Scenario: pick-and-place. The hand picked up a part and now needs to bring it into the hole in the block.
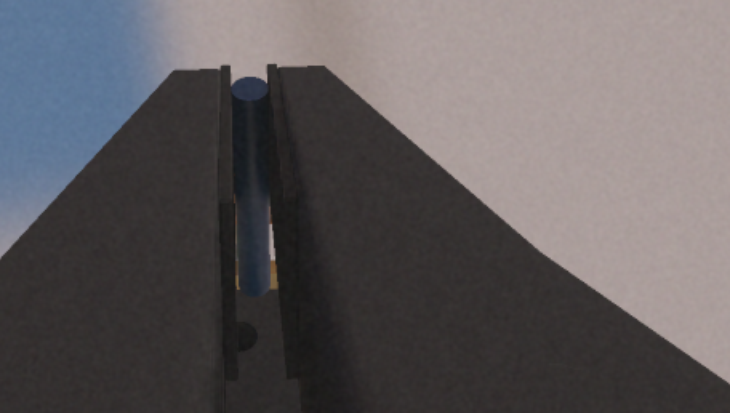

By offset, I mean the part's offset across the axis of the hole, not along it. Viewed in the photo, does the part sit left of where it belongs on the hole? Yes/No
No
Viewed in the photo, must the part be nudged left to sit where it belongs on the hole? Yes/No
Yes
